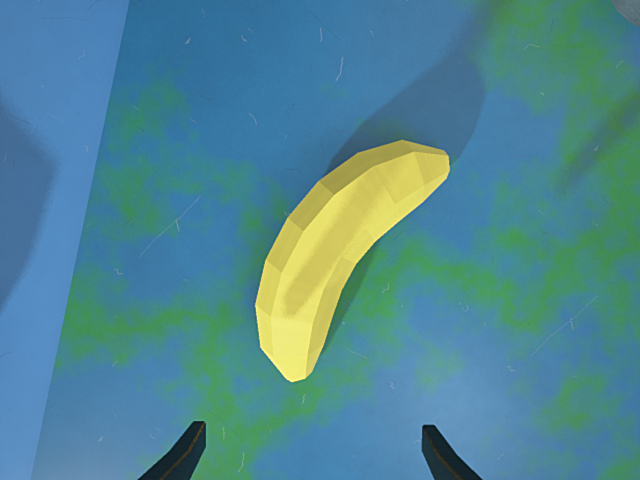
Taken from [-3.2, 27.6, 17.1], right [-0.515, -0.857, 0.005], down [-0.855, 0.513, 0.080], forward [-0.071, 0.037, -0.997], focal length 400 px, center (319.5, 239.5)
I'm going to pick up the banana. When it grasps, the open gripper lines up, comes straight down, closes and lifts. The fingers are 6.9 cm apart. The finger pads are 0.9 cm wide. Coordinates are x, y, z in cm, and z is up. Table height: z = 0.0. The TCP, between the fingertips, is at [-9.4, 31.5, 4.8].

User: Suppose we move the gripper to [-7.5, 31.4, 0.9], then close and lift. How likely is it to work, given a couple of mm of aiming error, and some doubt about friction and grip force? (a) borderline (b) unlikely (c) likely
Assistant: c

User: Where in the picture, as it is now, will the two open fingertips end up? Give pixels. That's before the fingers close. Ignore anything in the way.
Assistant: [210, 341] and [376, 344]

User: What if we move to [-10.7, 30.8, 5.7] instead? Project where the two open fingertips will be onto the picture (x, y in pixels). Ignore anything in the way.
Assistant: [242, 475] and [473, 479]
